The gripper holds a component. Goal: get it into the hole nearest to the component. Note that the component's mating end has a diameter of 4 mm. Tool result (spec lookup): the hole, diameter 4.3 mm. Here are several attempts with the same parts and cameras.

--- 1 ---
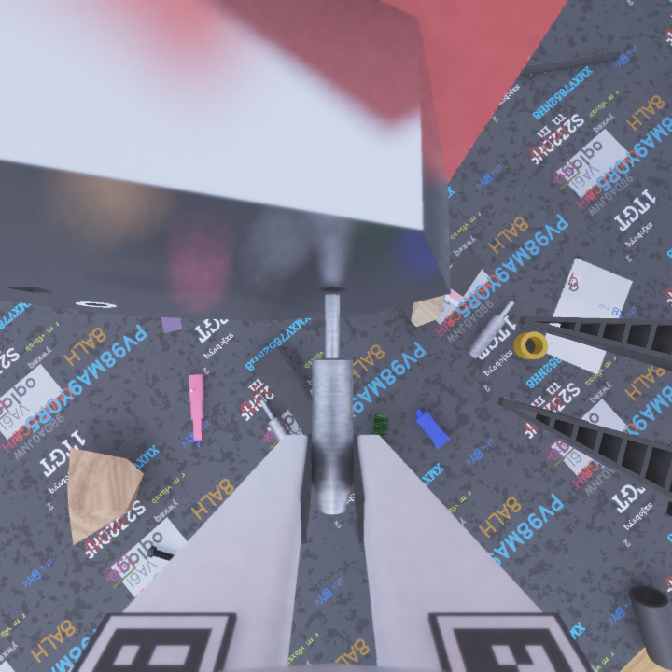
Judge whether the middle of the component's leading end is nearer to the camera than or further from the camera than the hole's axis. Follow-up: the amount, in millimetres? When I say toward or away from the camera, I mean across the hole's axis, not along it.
0.1 mm nearer
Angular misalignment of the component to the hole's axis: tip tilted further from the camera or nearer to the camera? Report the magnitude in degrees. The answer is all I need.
0.1° further
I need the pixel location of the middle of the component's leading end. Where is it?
(332, 293)
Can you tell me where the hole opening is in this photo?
(332, 289)
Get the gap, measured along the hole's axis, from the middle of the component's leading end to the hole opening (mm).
1.2

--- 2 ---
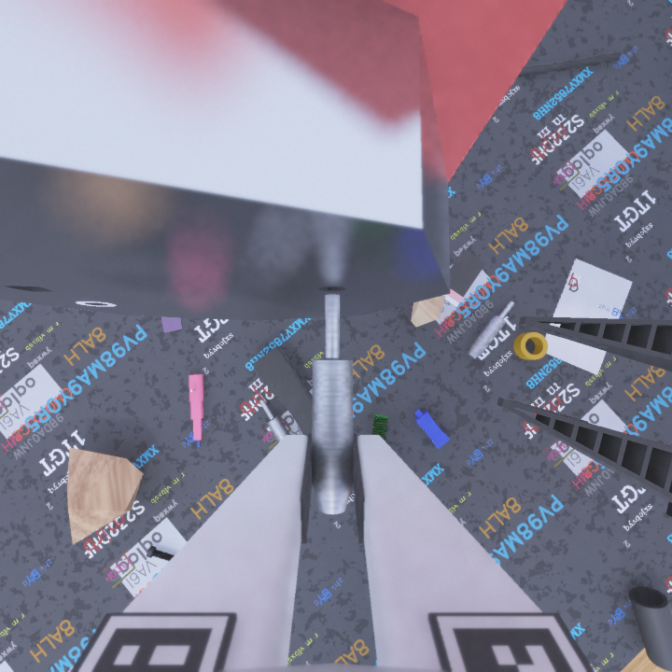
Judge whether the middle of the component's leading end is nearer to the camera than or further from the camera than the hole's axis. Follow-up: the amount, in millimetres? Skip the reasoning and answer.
0.0 mm
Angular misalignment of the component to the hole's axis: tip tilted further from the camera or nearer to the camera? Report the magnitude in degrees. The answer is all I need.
0.0°
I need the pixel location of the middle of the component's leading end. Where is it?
(332, 293)
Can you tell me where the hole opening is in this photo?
(332, 288)
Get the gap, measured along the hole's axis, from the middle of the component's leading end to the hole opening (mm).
1.3

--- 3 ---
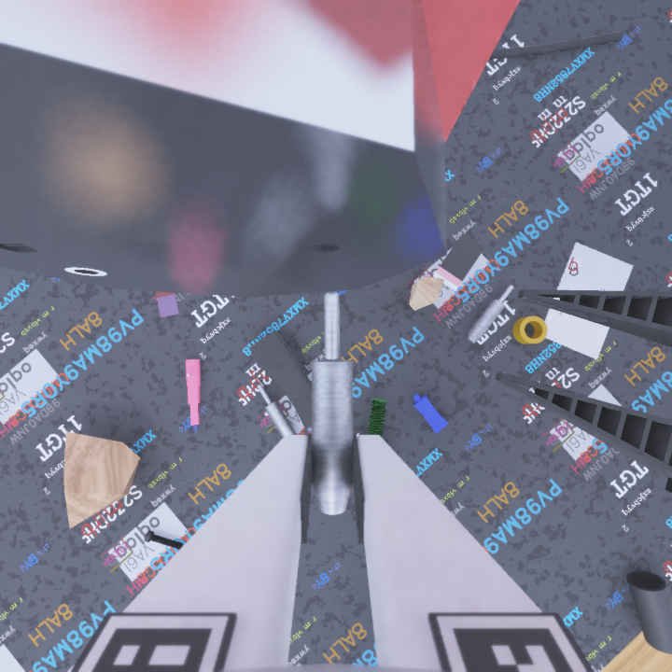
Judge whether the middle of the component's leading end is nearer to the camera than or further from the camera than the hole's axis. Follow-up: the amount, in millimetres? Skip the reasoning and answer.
1.1 mm further
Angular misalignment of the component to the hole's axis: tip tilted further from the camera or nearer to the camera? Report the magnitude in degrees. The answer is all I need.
1.8° nearer
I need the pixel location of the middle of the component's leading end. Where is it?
(331, 293)
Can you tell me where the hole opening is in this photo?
(325, 247)
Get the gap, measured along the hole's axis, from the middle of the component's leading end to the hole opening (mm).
11.9

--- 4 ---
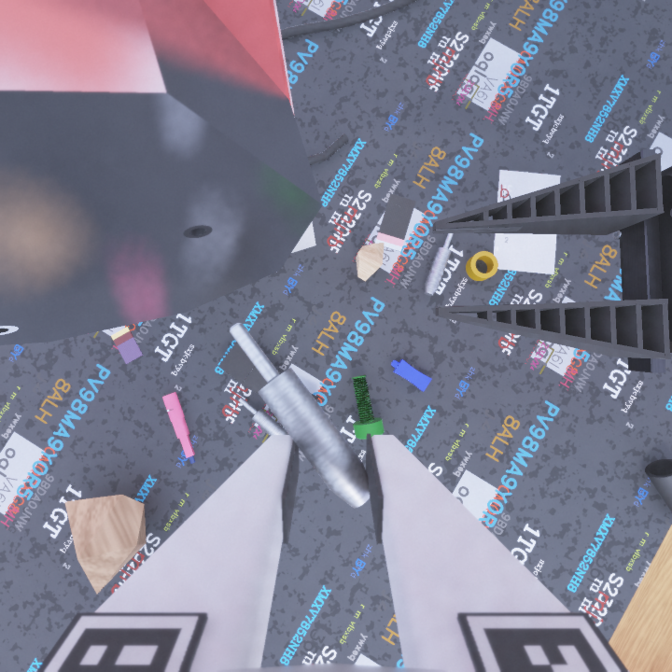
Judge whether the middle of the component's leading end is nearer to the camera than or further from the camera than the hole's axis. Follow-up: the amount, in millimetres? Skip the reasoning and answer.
2.2 mm further
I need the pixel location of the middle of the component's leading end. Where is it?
(234, 325)
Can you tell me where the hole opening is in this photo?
(198, 231)
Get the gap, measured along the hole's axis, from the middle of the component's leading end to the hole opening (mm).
26.5

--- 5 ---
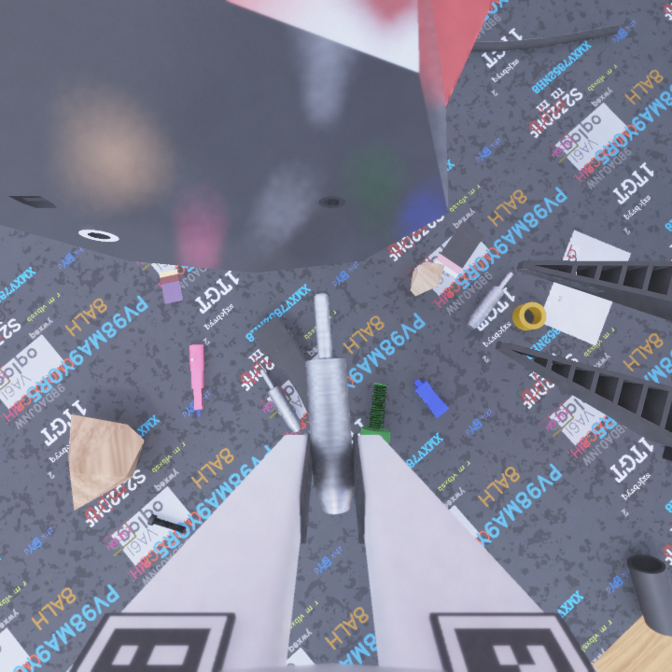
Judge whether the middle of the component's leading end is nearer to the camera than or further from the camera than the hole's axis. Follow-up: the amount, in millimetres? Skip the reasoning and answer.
1.7 mm further
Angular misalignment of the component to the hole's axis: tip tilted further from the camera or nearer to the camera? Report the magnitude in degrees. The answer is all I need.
2.3° further
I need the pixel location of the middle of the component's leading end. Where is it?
(320, 294)
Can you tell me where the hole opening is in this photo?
(332, 202)
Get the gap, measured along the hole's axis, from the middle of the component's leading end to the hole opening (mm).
25.5
